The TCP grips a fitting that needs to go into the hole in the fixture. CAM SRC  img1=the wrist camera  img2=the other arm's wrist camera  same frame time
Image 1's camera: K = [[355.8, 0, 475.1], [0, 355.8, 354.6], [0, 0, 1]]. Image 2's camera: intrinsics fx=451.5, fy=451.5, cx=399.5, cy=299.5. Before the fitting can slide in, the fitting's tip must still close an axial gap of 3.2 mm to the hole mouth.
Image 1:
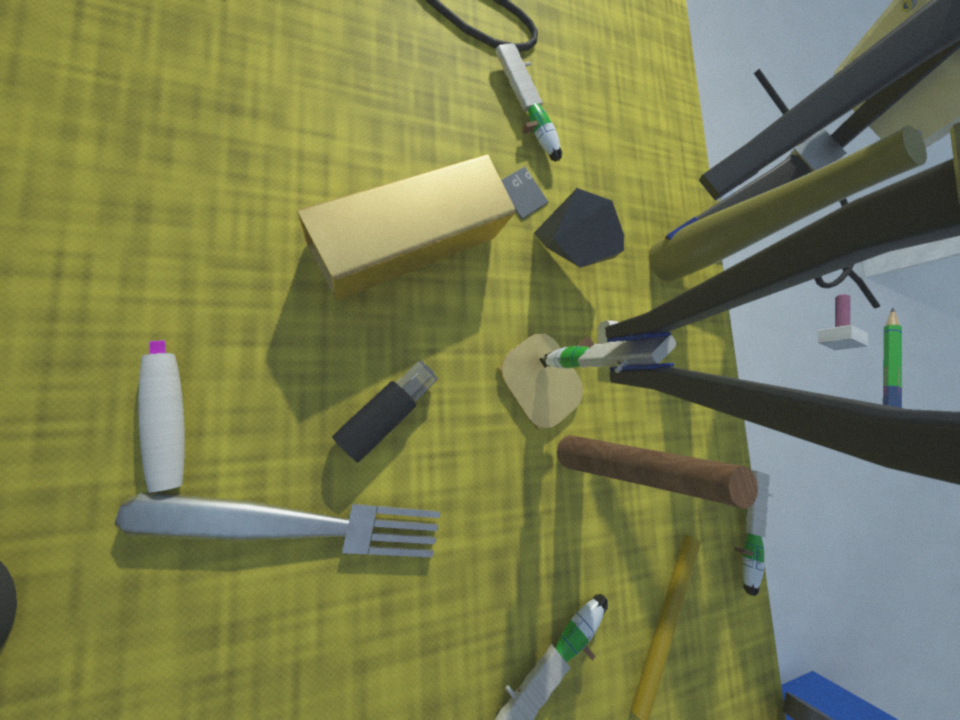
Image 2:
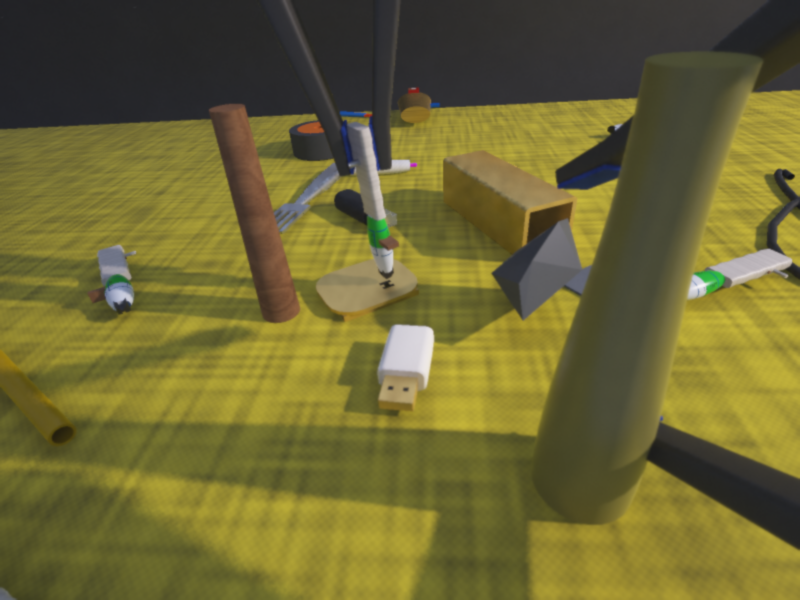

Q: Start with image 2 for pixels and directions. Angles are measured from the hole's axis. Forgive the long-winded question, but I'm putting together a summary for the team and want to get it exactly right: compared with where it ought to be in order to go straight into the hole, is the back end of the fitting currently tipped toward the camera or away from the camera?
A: Toward
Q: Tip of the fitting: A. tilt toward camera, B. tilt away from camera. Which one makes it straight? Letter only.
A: A
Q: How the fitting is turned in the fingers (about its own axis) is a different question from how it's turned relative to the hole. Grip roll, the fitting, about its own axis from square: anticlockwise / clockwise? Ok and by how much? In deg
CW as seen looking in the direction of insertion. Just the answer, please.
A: Anticlockwise, 31 degrees
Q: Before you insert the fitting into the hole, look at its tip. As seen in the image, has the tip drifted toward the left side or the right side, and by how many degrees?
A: The right side, 5 degrees
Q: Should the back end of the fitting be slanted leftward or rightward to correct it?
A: It should be slanted rightward.
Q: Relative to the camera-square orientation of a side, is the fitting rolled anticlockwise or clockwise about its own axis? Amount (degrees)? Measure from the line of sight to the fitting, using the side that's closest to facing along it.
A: Can't tell exactly from this view: somewhere between 18 degrees anticlockwise and 57 degrees anticlockwise. I'd look again from closer, or from another side.
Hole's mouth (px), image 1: [545, 360]
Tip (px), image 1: [546, 359]
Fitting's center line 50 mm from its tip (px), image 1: [619, 353]
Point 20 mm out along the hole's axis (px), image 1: [567, 355]
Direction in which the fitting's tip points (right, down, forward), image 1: [-0.37, 0.06, 0.93]
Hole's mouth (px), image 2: [386, 284]
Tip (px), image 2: [387, 277]
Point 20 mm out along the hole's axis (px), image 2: [383, 247]
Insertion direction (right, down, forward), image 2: [0.06, 0.81, 0.58]
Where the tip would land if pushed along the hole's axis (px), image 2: [387, 282]
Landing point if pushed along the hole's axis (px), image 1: [543, 360]
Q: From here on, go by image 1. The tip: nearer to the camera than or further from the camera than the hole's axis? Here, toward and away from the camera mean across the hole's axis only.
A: Nearer
